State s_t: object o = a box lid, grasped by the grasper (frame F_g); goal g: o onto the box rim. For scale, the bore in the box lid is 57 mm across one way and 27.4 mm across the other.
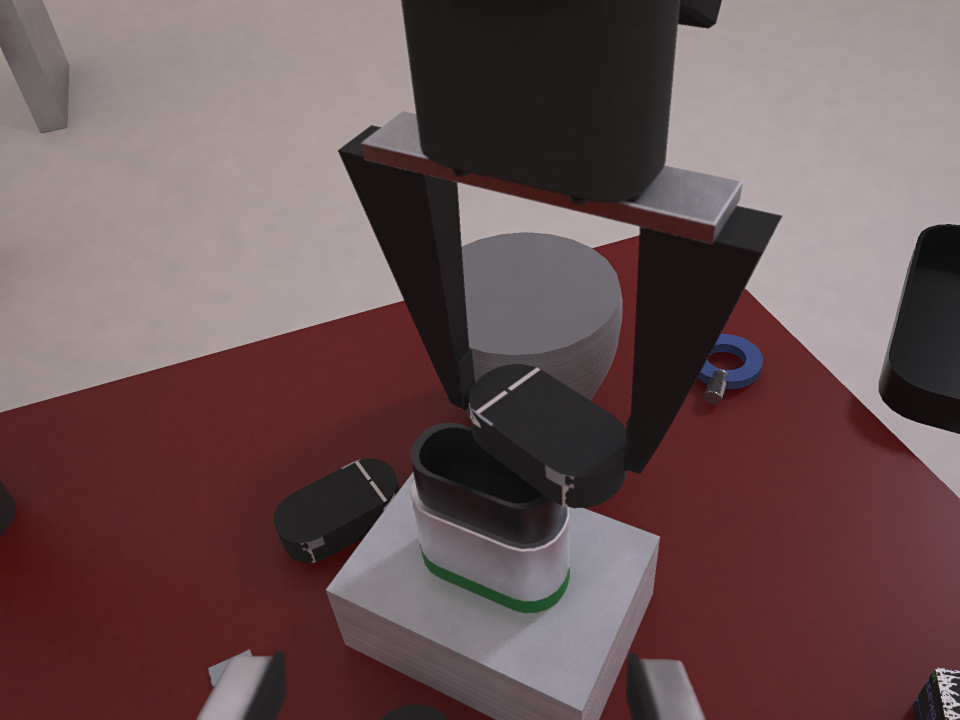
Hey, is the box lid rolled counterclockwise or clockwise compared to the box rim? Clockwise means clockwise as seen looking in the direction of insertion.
clockwise

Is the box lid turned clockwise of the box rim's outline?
Yes.

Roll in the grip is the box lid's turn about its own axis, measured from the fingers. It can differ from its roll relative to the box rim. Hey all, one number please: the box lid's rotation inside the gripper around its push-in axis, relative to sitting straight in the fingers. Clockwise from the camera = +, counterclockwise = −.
16.7°

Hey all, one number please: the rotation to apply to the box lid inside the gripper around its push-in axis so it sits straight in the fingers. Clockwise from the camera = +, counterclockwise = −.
-16.7°

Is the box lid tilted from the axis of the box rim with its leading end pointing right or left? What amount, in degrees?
left, 0.3°

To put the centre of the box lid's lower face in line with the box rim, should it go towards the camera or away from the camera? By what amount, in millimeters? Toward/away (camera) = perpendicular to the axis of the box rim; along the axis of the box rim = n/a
towards, 5.0 mm

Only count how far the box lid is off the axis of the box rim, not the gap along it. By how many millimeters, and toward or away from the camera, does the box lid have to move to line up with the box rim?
5.0 mm toward the camera.
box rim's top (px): (484, 463)
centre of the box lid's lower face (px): (546, 448)
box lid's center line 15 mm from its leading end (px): (546, 418)
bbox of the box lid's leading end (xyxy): [472, 395, 626, 508]
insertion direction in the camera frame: [0.07, 0.74, 0.67]
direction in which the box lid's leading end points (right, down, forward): [0.07, 0.74, 0.67]

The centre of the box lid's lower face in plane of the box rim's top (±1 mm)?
yes
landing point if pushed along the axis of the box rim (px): (546, 448)
